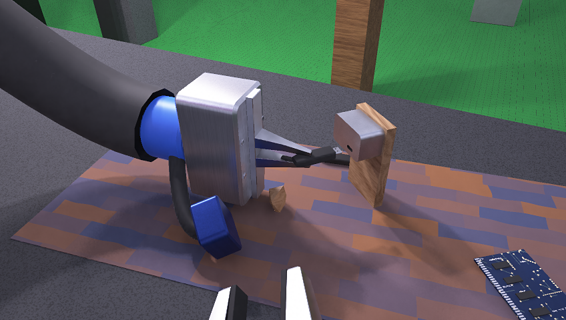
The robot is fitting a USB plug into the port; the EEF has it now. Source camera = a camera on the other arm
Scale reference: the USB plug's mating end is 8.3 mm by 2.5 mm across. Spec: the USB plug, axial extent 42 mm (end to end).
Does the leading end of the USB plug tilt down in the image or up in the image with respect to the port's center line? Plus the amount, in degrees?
0 degrees
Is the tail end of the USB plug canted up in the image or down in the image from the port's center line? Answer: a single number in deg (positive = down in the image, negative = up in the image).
0
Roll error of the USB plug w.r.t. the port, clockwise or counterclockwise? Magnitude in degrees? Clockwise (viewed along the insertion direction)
Hard to tell from this view: somewhere between 6 degrees clockwise and 42 degrees counterclockwise. A closer look or another angle would help.
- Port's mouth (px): [349, 148]
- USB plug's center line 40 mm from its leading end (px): [296, 161]
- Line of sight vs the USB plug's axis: 64 degrees
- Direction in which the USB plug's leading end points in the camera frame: [0.92, -0.23, 0.31]
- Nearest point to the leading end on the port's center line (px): [339, 150]
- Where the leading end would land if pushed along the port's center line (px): [349, 147]
